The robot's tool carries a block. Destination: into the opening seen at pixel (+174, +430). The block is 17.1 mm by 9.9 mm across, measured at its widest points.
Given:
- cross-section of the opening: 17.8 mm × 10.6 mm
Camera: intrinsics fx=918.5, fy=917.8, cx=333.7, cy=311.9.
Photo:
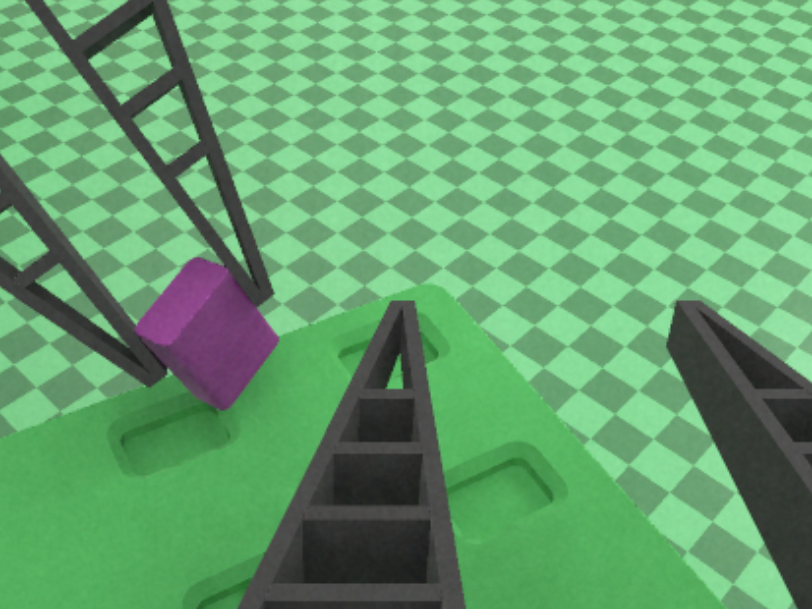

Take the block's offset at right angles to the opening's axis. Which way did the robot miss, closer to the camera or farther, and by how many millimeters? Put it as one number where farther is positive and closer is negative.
+9.4 mm
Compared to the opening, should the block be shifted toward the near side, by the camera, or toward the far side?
Toward the near side, 9.4 mm.
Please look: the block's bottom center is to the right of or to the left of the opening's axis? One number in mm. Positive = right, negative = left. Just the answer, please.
+12.5
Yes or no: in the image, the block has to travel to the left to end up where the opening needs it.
Yes
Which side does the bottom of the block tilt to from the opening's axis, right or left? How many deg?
Right, 24°
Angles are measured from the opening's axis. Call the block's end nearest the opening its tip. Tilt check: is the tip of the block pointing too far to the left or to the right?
right
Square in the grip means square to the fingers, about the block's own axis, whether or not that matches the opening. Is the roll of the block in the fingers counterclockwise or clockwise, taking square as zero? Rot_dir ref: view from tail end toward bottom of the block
Counterclockwise
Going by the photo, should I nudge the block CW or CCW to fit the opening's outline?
Nudge it 24° CW.
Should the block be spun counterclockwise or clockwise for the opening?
Clockwise
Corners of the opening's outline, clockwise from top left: (115, 428), (210, 392), (233, 433), (135, 472)
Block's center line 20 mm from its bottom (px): (181, 300)
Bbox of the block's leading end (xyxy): [190, 323, 283, 413]
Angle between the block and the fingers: 31°
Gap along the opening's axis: 3.7 mm
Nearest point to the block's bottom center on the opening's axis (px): (171, 417)
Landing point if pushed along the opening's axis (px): (238, 380)
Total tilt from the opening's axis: 24°
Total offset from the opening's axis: 15.6 mm
